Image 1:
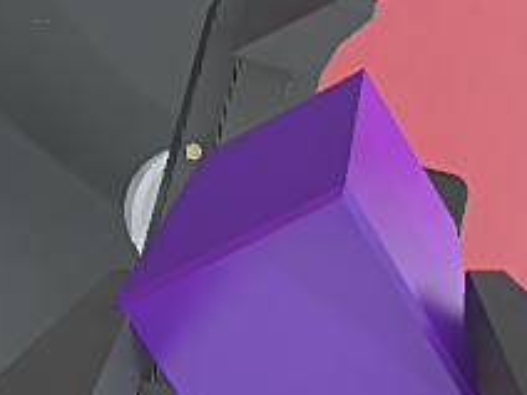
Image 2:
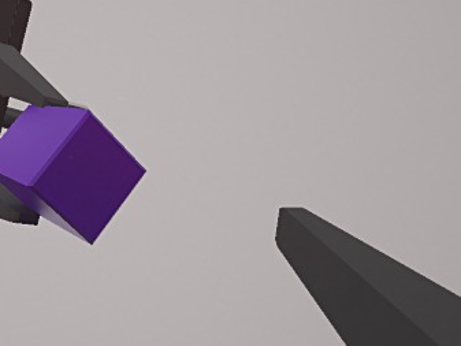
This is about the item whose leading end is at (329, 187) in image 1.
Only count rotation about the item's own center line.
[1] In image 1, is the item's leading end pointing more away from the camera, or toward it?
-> Away
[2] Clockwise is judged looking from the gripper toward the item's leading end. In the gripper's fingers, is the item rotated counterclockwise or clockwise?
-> Counterclockwise
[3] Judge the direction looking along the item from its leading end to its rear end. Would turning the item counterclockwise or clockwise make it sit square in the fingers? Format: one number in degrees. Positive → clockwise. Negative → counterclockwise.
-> -30.5
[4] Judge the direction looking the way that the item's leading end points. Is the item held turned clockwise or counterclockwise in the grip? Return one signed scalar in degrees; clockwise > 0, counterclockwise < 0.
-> -30.5
